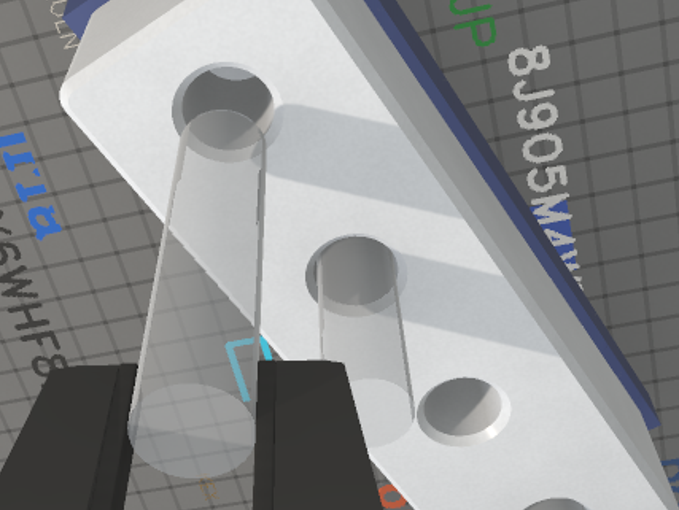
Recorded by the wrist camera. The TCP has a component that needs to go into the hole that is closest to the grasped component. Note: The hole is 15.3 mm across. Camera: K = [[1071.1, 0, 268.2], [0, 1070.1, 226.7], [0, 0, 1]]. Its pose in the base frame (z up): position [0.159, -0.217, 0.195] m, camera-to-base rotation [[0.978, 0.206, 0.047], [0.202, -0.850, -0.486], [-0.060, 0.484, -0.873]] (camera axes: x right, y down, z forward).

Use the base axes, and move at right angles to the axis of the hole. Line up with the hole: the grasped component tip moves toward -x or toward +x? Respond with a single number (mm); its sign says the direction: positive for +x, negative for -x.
0

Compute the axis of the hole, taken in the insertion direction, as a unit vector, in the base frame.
[-0.06, 0.05, -1.00]

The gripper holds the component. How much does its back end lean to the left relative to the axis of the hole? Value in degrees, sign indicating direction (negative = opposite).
0

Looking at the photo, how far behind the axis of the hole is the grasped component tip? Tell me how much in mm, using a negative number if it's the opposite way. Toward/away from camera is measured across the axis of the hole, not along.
3

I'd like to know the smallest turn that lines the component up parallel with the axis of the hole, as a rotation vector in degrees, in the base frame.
[0, 0, 0]
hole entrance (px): (227, 113)
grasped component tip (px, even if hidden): (223, 146)
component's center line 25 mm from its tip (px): (213, 230)
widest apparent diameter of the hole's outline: 93 px
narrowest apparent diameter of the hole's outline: 83 px
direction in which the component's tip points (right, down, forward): [0.02, -0.54, 0.84]
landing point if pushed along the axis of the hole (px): (225, 127)
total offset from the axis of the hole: 3 mm
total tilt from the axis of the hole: 0 deg
